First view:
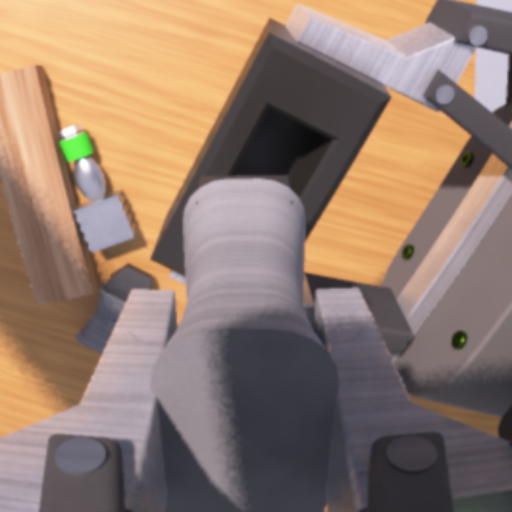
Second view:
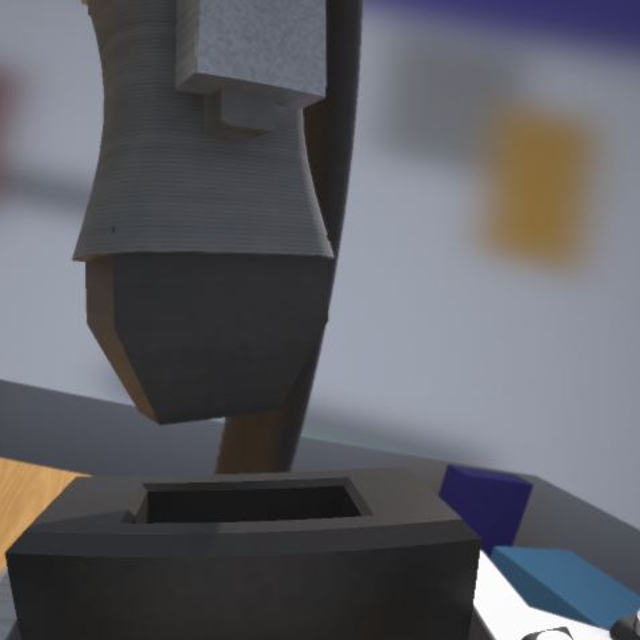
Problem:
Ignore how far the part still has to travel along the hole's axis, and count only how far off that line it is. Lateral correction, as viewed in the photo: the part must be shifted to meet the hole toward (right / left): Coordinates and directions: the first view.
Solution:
Right
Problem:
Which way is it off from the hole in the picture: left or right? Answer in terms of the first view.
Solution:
Left
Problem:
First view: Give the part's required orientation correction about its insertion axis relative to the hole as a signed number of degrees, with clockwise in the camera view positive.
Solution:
27°
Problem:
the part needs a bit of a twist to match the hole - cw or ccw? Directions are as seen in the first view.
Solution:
cw
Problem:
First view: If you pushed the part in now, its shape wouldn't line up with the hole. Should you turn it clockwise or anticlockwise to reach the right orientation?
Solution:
Turn it clockwise.
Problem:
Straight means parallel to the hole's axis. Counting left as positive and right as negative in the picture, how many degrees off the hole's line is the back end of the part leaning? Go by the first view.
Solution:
-3°
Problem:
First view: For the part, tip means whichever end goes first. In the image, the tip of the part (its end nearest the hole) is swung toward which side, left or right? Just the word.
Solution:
left
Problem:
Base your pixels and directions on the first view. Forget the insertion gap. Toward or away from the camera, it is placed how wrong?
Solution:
Too far away from the camera
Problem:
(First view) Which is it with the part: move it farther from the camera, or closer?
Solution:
Move it closer to the camera, 3.4 mm.
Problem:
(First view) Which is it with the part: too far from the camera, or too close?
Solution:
Too far from the camera, 3.4 mm.
